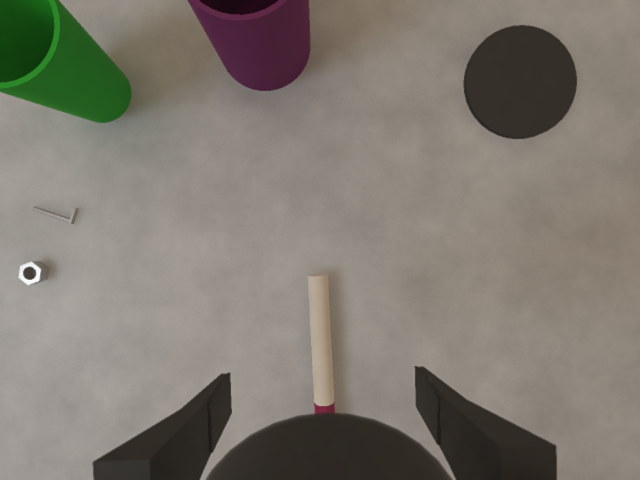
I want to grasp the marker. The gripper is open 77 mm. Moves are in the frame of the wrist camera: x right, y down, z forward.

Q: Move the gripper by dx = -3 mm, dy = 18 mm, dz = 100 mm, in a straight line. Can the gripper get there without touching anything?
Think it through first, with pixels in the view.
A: Path of the gripper's tip: (323, 389) to (317, 350)
Height above the table: 126 mm to 26 mm
Nothing is in the way.
Answer: Yes.

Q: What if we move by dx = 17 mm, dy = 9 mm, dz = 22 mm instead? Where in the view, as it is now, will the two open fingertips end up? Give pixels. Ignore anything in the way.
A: (278, 389) and (436, 383)

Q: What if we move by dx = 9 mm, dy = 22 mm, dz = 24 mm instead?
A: (264, 413) and (419, 407)
